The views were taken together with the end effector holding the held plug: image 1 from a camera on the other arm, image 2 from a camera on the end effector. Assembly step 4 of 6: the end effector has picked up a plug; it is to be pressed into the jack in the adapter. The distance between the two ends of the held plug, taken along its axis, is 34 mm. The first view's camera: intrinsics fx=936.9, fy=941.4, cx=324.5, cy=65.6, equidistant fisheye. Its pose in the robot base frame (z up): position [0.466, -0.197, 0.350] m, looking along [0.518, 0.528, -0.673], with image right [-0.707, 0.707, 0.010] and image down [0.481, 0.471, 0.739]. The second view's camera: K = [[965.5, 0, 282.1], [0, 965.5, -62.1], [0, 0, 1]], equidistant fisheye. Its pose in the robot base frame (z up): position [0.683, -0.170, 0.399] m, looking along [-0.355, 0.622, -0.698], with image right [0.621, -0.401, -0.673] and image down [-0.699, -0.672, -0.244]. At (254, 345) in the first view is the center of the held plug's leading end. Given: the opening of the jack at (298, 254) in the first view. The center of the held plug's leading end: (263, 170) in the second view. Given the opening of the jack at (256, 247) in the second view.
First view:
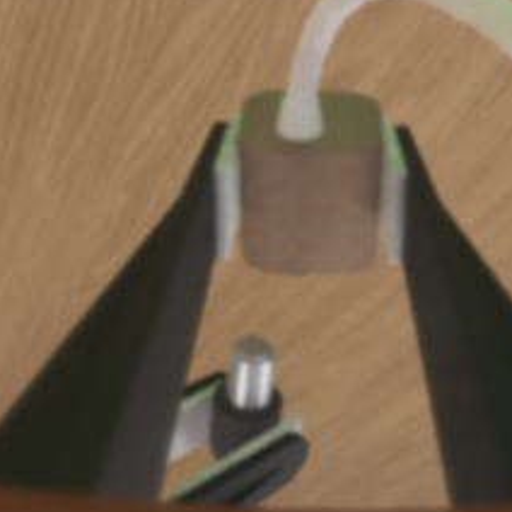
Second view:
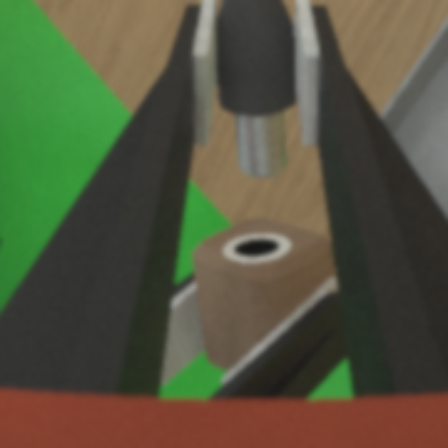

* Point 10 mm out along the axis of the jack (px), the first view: (297, 296)
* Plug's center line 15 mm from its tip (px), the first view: (247, 402)
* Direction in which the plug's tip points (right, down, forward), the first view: [0.13, -0.92, -0.37]
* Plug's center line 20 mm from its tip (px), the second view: (256, 68)
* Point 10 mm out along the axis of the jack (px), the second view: (251, 201)
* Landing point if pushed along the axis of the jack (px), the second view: (273, 264)
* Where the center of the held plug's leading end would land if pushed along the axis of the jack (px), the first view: (252, 266)
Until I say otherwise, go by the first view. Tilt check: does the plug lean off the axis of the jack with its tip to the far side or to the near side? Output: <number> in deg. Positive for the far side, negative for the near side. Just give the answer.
3
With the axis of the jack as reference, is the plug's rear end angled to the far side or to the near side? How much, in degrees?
3 degrees to the near side
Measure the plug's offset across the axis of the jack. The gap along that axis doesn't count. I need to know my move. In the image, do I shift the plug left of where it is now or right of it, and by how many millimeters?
Right of it, 8 mm
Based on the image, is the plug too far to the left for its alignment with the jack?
Yes
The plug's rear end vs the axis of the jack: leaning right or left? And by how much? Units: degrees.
6 degrees left
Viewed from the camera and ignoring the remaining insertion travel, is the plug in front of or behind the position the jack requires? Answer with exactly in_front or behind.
in_front
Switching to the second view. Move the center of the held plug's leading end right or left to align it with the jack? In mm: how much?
3 mm left
